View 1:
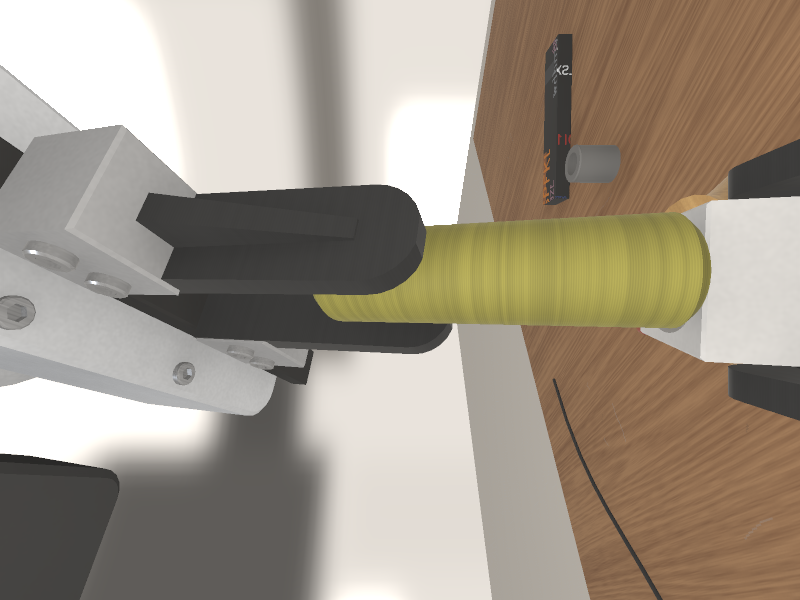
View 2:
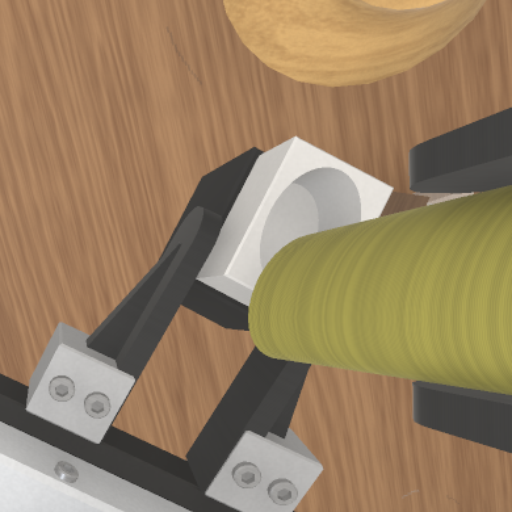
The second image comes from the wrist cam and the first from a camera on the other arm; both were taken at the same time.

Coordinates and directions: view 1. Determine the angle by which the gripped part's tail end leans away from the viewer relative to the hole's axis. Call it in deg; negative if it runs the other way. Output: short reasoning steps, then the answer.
If it were straight, the gripped part would be seen about 73° from end-on
It's seen about 74° from end-on
Its tail end leans 74 - 73 = 1° away from the viewer, so its tip points toward the viewer
Answer: 1
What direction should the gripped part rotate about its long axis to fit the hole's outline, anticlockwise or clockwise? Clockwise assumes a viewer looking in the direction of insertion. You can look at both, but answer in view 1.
anticlockwise
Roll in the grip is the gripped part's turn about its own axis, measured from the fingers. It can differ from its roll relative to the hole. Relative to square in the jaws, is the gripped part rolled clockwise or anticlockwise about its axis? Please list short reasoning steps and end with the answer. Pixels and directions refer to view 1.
Across its tip, its midline runs from (675, 318) to (678, 221)
Square in the fingers, that would run from (684, 314) to (670, 229)
So it's rolled about 30° clockwise
Answer: clockwise
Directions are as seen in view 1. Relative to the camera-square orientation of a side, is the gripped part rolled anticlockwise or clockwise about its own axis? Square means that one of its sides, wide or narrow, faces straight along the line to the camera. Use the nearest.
clockwise
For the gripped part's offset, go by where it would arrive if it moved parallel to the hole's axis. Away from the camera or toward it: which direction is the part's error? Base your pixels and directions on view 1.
Toward the camera.
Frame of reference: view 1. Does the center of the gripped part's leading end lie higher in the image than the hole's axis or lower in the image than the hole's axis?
higher
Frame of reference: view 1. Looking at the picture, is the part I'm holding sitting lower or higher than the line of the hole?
higher
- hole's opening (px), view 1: (666, 281)
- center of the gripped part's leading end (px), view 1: (677, 270)
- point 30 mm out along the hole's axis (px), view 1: (473, 280)
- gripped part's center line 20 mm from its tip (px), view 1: (516, 273)
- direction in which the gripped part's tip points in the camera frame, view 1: [0.95, 0.00, -0.31]
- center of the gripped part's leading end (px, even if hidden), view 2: (294, 296)
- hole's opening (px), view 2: (310, 231)
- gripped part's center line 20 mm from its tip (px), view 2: (381, 291)
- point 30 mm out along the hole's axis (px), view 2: (463, 197)
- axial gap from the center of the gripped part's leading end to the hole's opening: 2.4 mm
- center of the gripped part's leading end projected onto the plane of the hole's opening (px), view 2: (286, 296)
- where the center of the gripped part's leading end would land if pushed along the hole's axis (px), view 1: (699, 270)
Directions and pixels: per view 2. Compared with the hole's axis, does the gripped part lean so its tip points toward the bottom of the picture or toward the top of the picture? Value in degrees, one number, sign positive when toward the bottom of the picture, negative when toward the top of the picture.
1
